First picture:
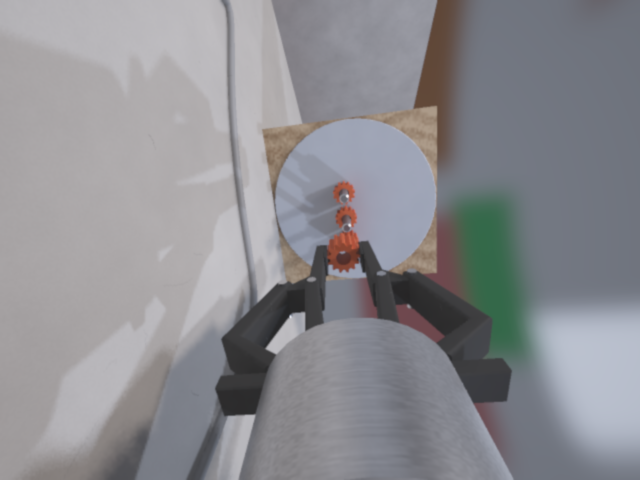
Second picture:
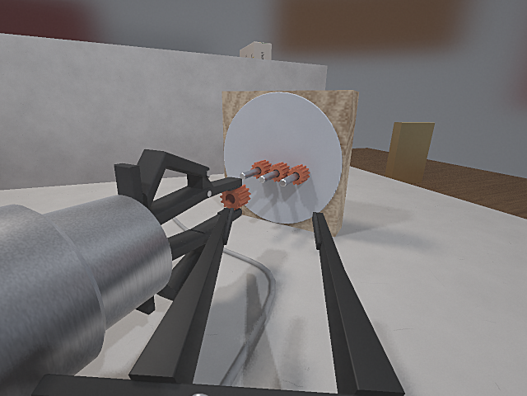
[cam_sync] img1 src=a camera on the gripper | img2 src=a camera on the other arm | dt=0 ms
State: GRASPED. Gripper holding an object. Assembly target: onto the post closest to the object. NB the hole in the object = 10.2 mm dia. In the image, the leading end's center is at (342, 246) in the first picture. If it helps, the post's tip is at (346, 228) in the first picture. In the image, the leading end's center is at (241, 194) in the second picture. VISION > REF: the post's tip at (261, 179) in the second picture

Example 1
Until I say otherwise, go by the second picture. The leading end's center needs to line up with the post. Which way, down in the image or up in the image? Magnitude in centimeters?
0.49 cm up
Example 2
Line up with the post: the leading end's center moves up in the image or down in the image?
up
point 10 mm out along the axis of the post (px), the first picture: (346, 230)
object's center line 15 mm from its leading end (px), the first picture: (343, 255)
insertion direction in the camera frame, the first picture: [0.08, -0.28, 0.96]
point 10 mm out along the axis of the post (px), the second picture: (257, 181)
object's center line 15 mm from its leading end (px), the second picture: (233, 197)
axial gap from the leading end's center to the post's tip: 4.52 cm
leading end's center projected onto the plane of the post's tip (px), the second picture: (263, 183)
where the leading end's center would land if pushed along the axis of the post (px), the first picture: (342, 231)
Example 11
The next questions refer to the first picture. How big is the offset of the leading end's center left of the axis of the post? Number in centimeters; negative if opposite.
0.38
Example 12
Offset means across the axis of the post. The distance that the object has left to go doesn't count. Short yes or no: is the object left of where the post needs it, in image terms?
Yes
